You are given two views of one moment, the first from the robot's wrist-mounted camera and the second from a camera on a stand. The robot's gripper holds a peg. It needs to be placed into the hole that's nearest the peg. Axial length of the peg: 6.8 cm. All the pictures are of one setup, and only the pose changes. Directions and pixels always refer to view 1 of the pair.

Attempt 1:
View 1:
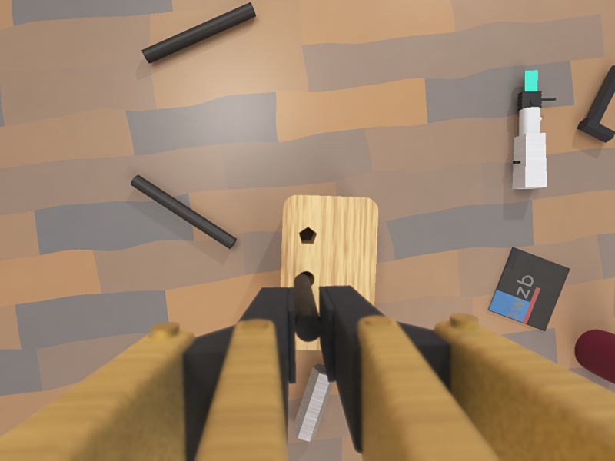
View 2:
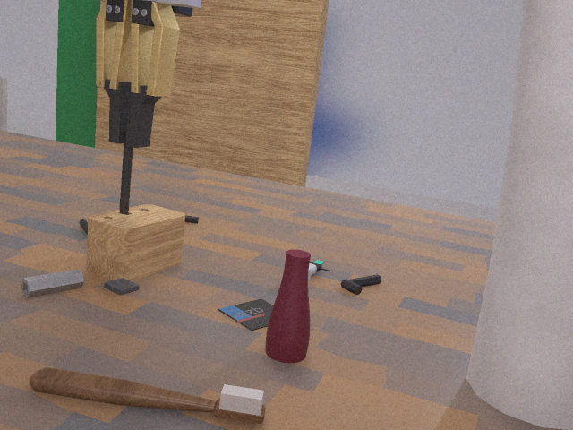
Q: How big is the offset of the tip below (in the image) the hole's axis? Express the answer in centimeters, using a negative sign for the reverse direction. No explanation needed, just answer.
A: +0.10
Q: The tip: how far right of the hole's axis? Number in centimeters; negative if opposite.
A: -0.22
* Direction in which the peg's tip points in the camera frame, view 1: [-0.04, -0.04, 1.00]

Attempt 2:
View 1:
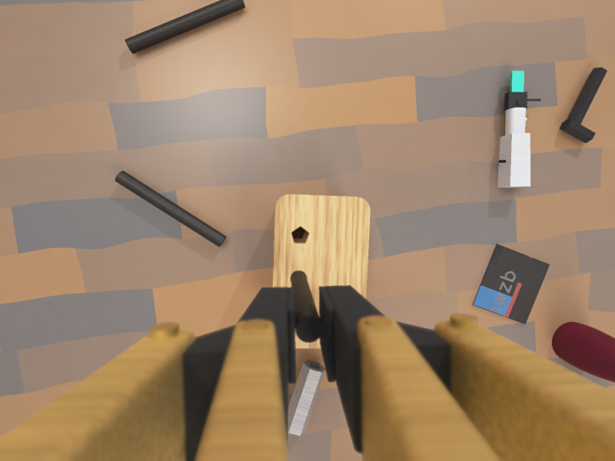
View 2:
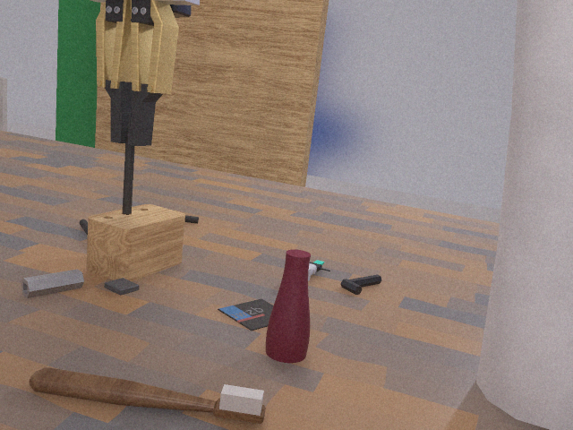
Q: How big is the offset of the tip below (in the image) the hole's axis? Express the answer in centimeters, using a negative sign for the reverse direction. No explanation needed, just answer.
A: -0.01
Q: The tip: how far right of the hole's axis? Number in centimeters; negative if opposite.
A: 0.00
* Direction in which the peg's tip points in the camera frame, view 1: [-0.07, -0.06, 1.00]

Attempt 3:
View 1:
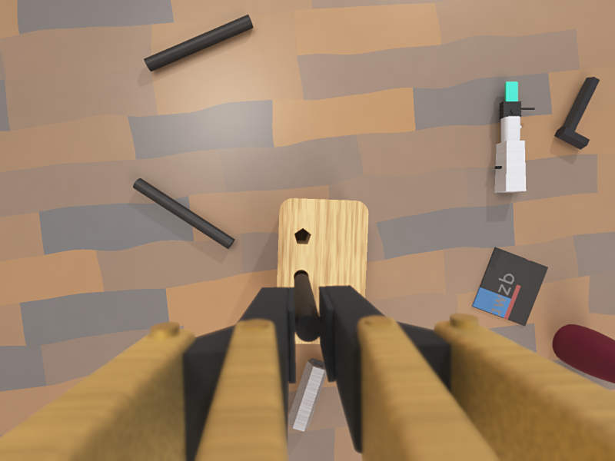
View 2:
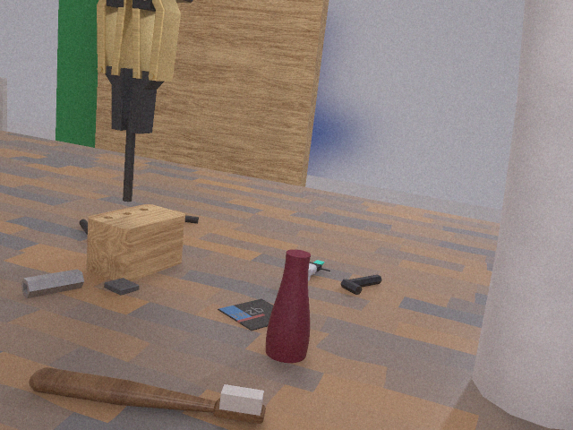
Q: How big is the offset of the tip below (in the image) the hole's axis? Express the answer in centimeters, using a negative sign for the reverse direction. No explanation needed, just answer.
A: 0.00
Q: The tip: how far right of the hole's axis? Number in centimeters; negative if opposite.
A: 0.00
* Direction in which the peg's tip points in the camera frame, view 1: [-0.04, -0.04, 1.00]

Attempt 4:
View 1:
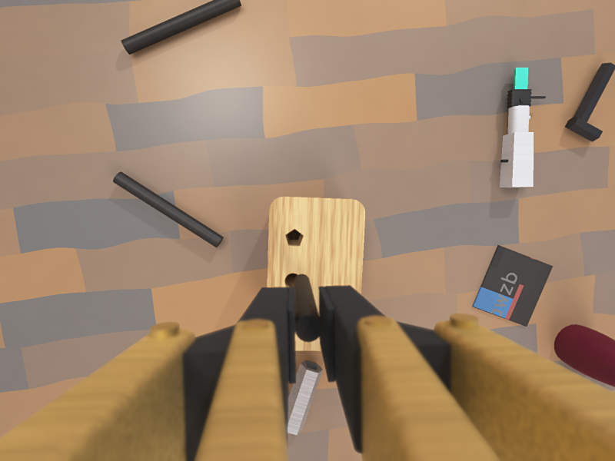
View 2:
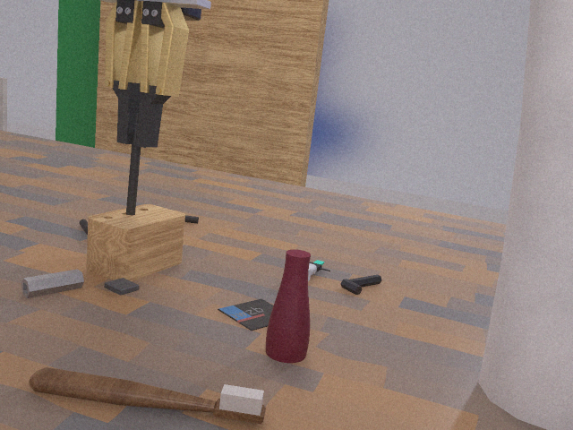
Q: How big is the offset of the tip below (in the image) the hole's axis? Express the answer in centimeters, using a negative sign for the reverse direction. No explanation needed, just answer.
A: +0.01
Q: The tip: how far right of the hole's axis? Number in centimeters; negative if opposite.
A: +0.43
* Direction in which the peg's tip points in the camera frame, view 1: [-0.04, -0.04, 1.00]

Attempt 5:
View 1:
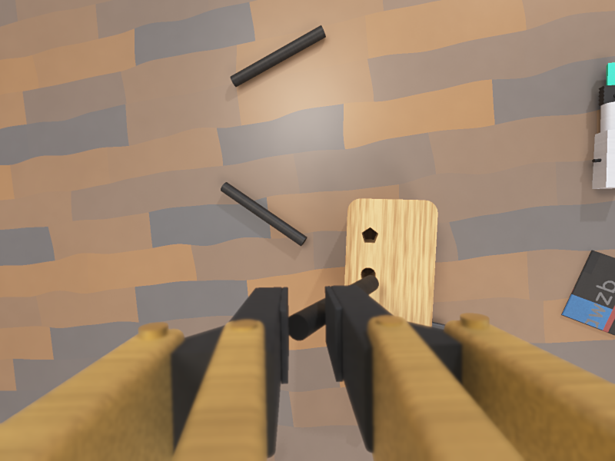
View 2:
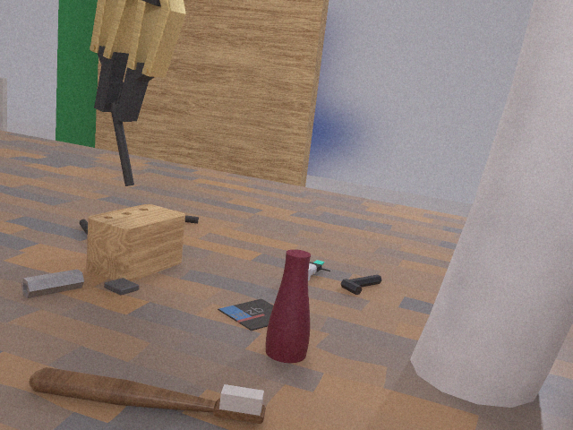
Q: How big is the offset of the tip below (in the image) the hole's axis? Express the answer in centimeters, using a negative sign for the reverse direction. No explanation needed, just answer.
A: -0.04
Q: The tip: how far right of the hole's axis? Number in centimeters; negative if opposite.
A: +0.14
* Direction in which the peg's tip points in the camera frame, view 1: [0.47, -0.04, 0.88]
